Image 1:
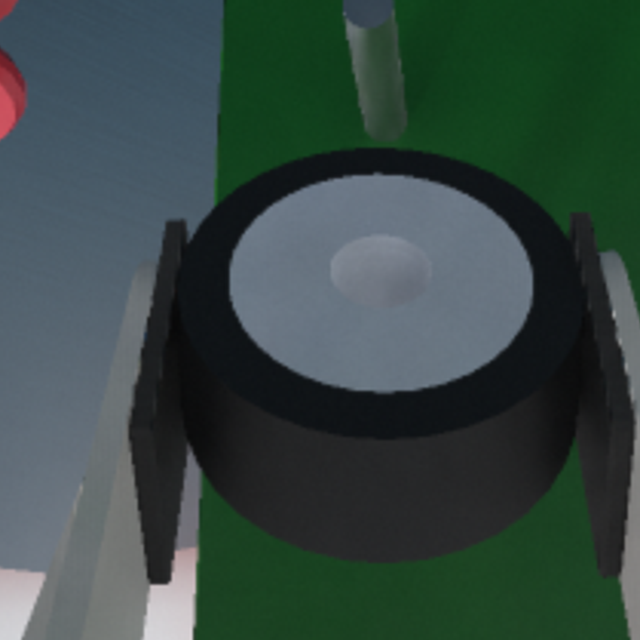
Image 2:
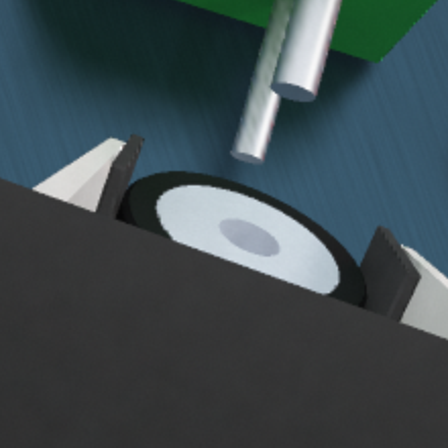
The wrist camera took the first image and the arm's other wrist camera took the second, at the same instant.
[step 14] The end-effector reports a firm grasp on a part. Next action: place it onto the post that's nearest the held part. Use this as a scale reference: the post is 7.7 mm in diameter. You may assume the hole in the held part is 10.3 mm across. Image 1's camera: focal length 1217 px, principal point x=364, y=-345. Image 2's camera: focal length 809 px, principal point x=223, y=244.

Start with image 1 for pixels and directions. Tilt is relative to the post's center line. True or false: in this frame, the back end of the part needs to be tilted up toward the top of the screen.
False
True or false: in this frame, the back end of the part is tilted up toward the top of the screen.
True
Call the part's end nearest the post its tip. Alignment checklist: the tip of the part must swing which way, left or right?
right
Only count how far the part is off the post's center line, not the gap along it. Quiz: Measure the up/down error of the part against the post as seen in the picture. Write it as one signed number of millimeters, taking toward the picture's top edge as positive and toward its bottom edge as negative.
-4.4 mm
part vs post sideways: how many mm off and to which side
1.2 mm, right
